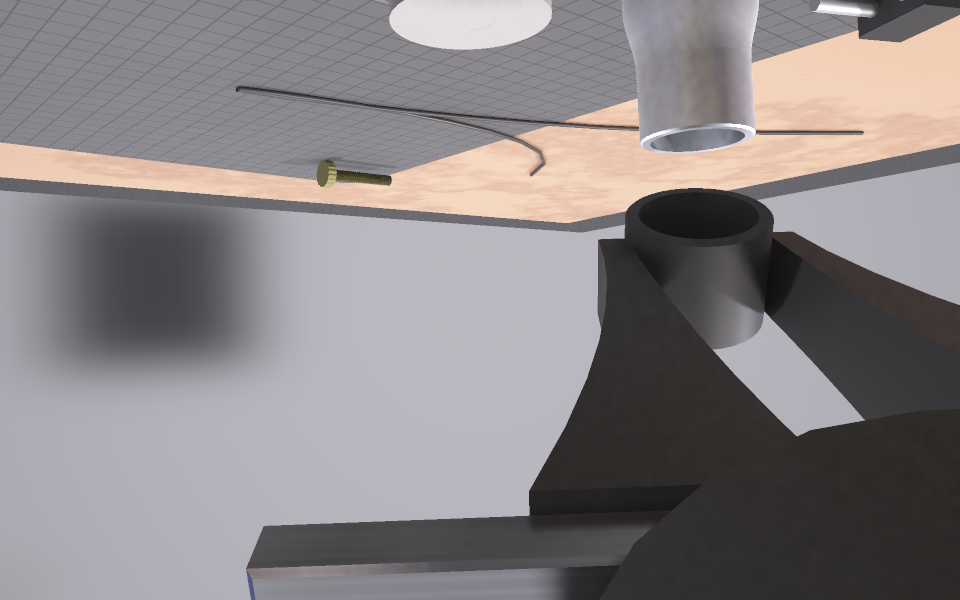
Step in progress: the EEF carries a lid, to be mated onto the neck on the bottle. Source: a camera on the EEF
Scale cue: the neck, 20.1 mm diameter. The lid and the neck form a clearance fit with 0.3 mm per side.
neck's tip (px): (696, 140)
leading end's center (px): (698, 214)
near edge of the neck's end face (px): (696, 127)
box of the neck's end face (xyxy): [642, 126, 752, 153]
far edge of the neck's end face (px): (697, 152)
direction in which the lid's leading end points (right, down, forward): [-0.07, -0.87, -0.48]
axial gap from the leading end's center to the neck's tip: 13.3 mm
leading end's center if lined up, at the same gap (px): (701, 214)
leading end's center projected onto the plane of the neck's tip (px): (694, 140)
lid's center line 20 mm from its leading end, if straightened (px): (704, 326)
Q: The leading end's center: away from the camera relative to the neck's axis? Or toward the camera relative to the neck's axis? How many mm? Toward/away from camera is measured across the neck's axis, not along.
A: toward, 0.7 mm
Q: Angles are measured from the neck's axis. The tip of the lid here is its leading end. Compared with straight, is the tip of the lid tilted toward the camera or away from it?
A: The tip is tilted 32° toward the camera.
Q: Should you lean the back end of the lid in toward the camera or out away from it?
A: toward
